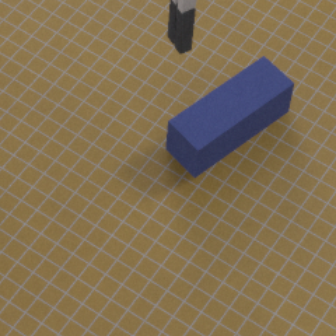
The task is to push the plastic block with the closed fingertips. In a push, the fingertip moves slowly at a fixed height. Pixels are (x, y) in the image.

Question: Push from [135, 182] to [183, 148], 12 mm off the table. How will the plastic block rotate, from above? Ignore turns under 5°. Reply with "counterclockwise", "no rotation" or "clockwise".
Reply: no rotation
